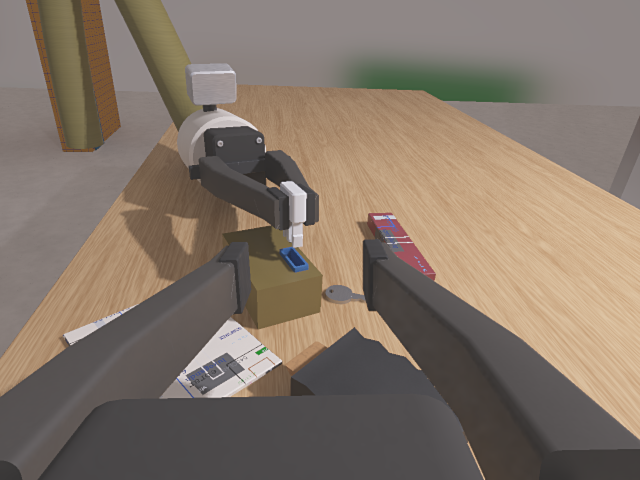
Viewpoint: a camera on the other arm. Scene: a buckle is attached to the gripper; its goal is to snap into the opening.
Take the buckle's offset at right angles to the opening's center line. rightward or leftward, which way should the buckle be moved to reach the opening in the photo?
rightward
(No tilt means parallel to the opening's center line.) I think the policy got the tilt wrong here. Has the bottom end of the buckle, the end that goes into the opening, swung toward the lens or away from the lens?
toward
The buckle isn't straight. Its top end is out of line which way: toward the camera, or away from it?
away
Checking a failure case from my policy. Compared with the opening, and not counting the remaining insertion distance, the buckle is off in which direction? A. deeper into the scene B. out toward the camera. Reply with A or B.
A
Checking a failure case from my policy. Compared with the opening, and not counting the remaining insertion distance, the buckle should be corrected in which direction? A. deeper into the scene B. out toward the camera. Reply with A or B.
B
